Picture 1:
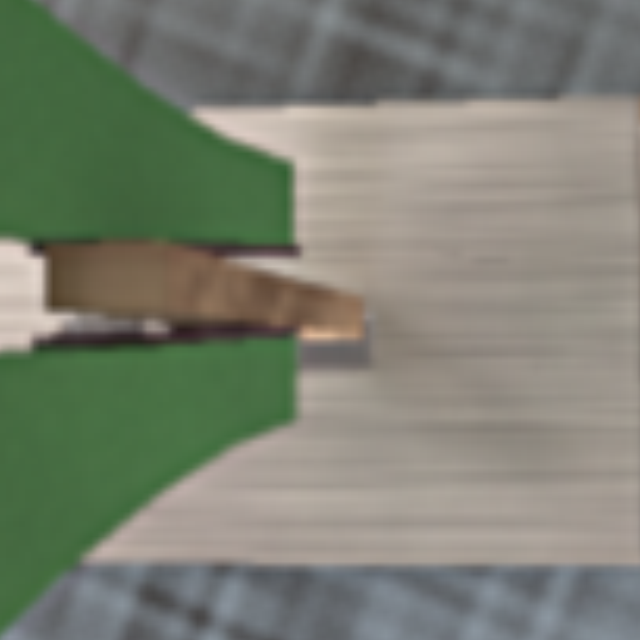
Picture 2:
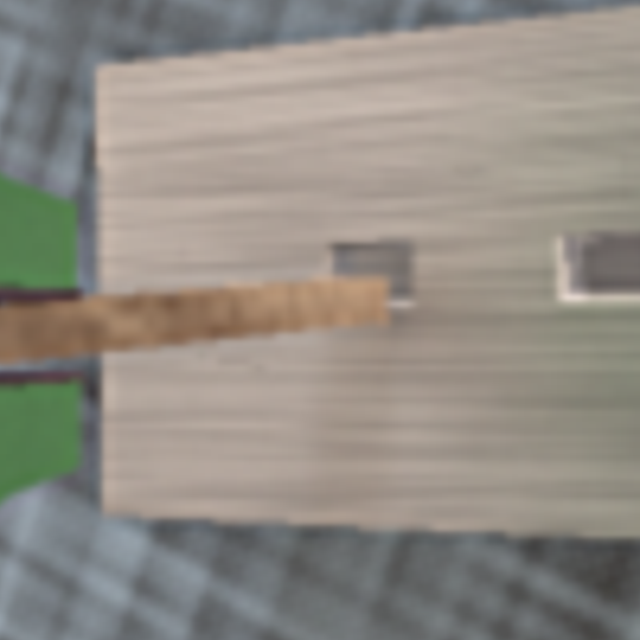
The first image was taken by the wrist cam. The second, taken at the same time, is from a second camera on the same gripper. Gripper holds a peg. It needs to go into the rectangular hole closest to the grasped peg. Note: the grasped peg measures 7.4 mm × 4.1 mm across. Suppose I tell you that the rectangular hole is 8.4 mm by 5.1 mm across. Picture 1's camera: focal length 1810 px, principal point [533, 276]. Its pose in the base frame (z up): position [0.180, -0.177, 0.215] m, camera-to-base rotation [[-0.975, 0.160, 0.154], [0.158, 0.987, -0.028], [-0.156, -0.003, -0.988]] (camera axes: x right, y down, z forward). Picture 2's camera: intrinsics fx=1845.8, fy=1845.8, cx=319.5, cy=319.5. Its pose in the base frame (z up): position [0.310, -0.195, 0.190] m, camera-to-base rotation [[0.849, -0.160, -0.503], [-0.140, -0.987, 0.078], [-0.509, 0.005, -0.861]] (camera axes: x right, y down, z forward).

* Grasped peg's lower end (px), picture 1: [326, 318]
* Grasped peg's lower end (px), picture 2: [354, 300]
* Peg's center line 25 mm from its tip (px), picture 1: [270, 307]
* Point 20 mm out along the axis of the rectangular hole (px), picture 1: [267, 350]
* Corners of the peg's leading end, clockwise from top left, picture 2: [320, 279], [386, 276], [388, 321], [322, 322]
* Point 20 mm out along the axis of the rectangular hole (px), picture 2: [252, 269]
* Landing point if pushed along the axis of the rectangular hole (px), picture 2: [364, 300]
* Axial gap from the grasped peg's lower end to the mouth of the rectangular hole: 2.0 mm
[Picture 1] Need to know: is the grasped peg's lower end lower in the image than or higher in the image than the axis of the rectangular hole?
Higher
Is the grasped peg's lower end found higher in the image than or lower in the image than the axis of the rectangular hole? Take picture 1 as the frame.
Higher
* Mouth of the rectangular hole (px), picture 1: [327, 342]
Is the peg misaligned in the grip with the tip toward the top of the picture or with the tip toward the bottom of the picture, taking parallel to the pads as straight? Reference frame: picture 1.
Down
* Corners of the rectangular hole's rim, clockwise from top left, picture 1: [286, 317], [368, 316], [369, 368], [287, 368]
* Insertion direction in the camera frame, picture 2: [0.51, 0.00, 0.86]
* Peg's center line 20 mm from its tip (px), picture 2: [219, 312]
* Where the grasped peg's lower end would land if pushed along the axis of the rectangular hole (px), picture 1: [332, 317]
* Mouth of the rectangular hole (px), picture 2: [369, 273]
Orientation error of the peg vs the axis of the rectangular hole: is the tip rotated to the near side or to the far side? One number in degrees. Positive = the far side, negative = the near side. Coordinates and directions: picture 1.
5
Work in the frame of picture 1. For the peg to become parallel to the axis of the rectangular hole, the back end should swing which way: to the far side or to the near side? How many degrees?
5° to the far side
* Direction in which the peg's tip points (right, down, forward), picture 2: [0.57, -0.06, 0.82]
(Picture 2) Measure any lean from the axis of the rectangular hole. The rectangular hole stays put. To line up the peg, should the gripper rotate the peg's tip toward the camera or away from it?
Rotate the tip 4° away from the camera.
